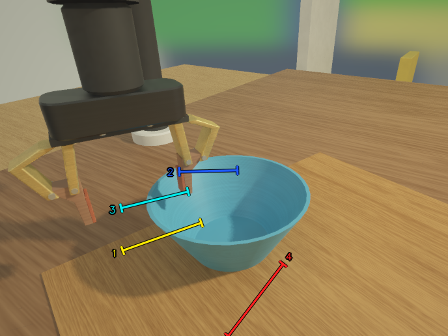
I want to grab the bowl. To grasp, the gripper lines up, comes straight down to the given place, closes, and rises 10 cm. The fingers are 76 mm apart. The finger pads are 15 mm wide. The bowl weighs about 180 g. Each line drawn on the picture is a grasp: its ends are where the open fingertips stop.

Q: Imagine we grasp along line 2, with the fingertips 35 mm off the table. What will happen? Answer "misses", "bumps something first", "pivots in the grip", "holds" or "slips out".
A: misses
